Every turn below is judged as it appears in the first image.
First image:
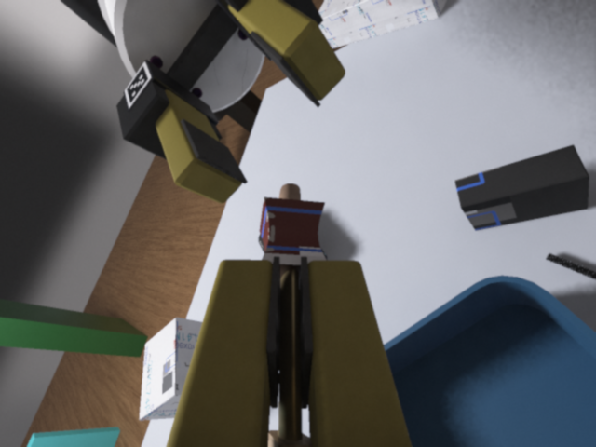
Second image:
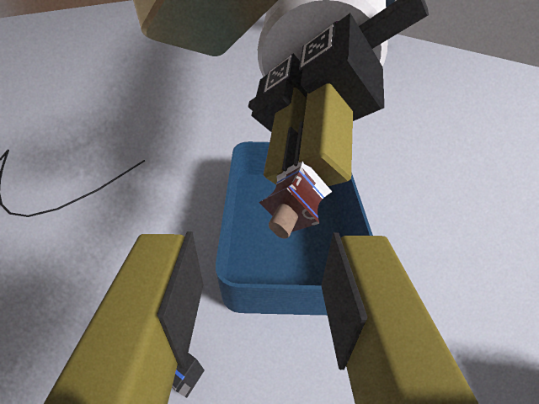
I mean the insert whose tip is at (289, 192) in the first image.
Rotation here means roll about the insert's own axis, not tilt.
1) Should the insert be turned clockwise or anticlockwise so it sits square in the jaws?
anticlockwise
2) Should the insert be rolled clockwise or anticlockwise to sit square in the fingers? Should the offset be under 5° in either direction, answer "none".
anticlockwise
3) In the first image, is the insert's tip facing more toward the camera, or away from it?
away
